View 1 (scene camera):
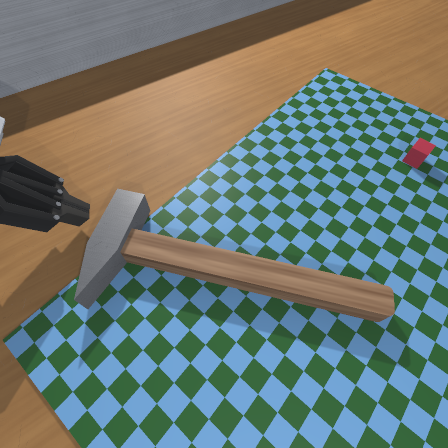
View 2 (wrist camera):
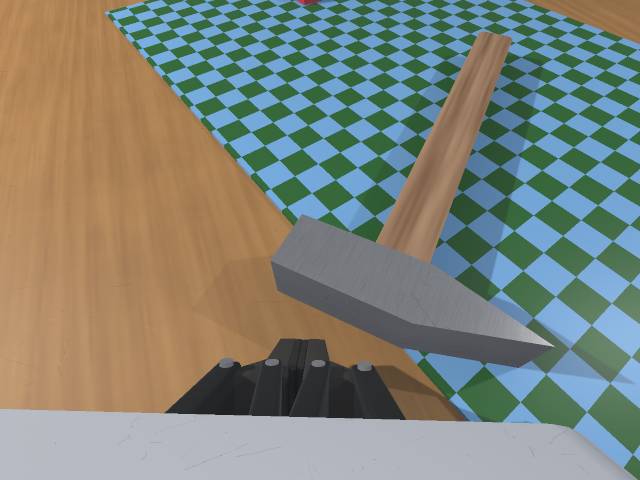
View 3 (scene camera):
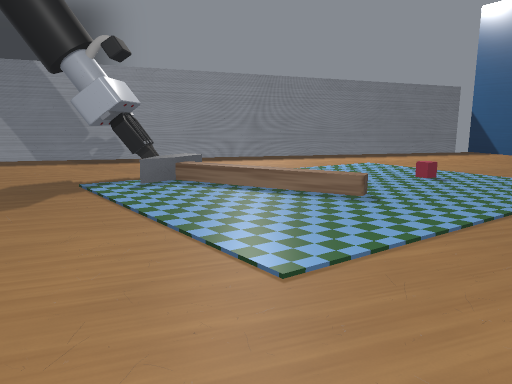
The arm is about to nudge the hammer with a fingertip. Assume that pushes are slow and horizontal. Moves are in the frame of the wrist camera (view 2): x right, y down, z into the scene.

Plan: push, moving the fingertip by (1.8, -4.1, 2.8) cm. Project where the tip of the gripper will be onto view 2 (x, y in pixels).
(340, 259)

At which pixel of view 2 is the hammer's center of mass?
(390, 263)

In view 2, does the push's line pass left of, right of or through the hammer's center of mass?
Left of it

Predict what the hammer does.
It slides, and turns clockwise by about 20° (seen from above).
